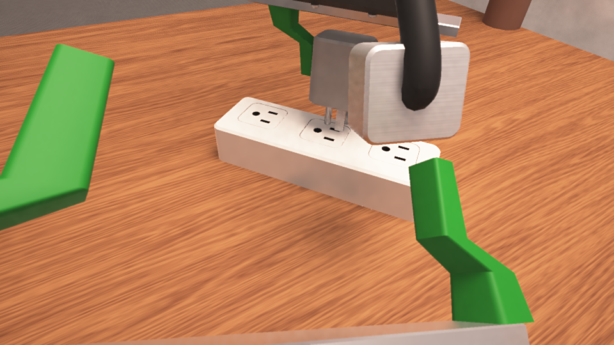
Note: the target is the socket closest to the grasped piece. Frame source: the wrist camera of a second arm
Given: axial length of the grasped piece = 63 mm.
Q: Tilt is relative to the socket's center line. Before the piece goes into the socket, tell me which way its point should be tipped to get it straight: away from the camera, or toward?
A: Away

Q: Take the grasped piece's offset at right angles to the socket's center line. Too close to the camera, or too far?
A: Too far.

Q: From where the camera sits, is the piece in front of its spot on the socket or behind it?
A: behind

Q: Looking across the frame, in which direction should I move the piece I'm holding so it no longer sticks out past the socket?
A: To the left.

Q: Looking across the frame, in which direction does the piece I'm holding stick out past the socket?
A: To the right.

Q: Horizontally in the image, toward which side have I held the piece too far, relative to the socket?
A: The right.
